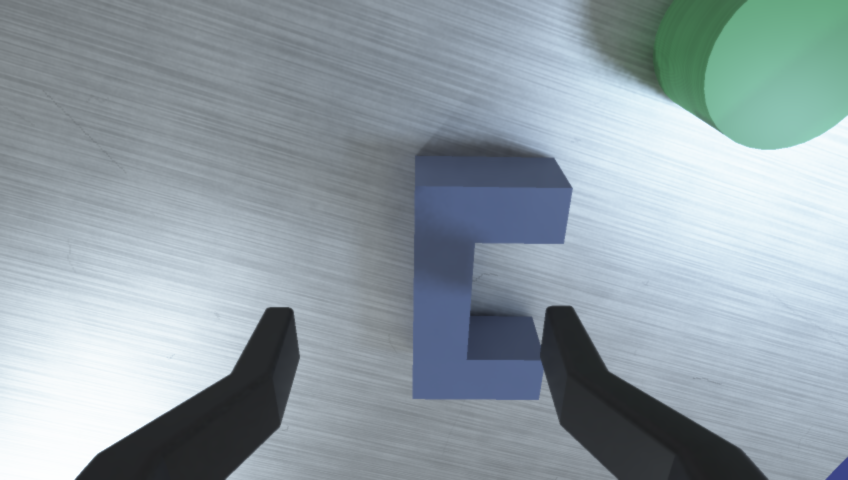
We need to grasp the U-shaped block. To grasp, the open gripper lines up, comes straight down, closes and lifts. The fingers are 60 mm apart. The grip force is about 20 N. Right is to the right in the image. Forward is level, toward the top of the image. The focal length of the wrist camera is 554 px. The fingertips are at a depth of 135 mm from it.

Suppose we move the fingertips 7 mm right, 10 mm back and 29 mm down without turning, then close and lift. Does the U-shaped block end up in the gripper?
Yes.

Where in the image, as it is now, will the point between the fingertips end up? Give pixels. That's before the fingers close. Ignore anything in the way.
[444, 298]

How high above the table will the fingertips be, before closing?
18 mm
